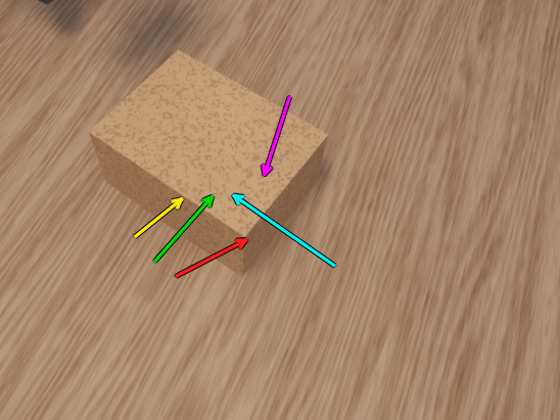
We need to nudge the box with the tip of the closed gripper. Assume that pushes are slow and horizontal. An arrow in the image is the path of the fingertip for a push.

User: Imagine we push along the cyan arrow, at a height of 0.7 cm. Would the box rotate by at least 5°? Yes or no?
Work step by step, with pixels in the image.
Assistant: The push goes from (334, 265) to (234, 195).
In the image, it goes mostly left.
The center of mass is at (209, 159). Projected to the push's height, it's at (210, 177).
The push's line passes through the center of mass.
Pushing left, through the center of mass, slides it with almost no turn.
Answer: No
